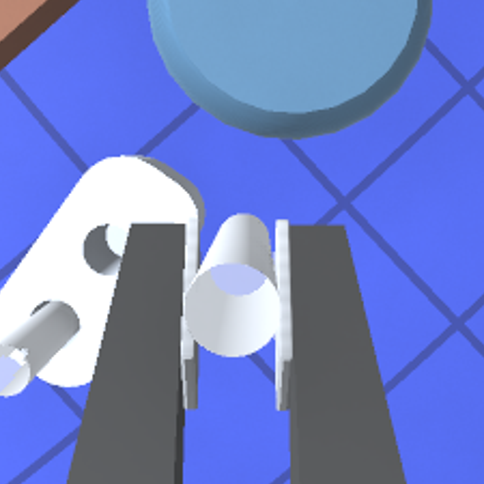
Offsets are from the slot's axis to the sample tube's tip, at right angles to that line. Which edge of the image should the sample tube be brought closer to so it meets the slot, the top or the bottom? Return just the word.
bottom
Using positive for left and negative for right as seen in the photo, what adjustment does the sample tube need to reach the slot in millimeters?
+25.5 mm
